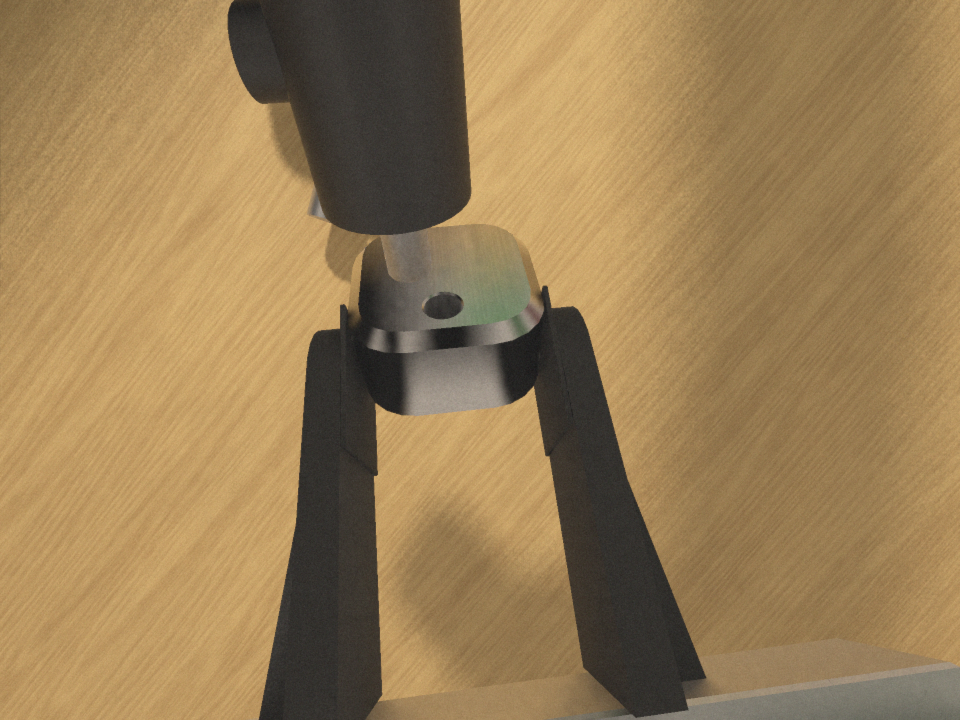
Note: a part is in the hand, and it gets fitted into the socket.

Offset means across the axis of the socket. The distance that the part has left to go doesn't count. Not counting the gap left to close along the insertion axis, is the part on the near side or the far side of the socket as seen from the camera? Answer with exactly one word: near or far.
near
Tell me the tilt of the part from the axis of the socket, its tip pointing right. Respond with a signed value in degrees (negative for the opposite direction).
1
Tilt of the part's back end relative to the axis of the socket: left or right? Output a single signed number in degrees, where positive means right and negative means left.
-1
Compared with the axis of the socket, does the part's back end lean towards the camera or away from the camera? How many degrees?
away, 2°
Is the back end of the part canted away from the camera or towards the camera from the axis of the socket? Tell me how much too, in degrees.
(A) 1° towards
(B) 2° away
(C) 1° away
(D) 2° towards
B
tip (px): (410, 270)
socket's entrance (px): (442, 305)
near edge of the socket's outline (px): (444, 317)
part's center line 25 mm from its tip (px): (363, 4)
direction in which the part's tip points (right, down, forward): [0.05, 0.70, 0.71]
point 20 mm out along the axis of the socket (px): (427, 165)
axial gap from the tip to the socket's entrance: 10.6 mm
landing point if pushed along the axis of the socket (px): (421, 336)
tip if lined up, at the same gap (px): (435, 239)
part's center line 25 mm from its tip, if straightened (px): (367, 6)
